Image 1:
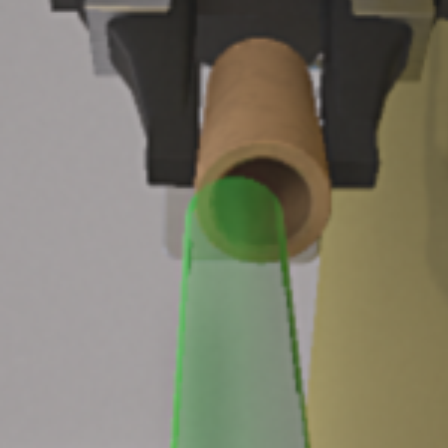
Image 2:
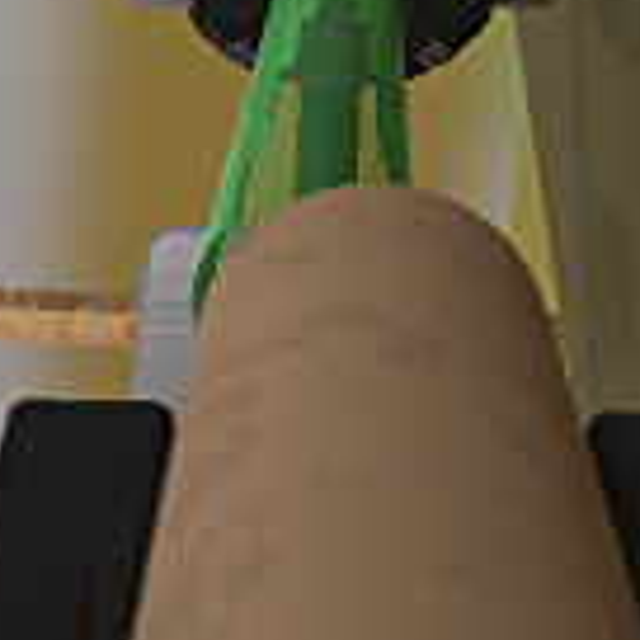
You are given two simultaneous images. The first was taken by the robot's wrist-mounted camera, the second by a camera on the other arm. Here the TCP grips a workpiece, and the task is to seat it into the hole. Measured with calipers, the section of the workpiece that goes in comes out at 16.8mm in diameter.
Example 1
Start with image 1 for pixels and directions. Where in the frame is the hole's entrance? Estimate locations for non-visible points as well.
(263, 205)

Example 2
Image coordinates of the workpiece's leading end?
(234, 219)

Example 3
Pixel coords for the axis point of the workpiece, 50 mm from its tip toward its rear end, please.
(239, 409)

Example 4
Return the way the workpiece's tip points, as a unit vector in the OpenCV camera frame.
[-0.03, -0.58, 0.81]

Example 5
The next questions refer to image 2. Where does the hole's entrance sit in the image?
(373, 346)

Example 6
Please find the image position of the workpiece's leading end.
(304, 310)

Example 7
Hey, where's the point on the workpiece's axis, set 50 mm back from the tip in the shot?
(327, 91)

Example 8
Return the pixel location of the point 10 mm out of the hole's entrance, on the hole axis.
(371, 283)

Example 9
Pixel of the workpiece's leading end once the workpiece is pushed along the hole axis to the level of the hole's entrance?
(302, 345)

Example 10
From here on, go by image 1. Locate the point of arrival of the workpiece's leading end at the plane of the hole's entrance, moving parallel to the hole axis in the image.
(234, 204)

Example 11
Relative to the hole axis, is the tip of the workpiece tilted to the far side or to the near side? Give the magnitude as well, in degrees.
near side, 1°

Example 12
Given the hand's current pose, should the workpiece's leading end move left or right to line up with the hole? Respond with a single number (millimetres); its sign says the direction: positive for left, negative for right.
-5.0

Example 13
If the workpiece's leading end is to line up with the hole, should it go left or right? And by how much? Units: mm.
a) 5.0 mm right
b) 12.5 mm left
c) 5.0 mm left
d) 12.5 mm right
a

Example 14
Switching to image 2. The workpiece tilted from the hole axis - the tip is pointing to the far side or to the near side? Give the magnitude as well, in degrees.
far side, 1°
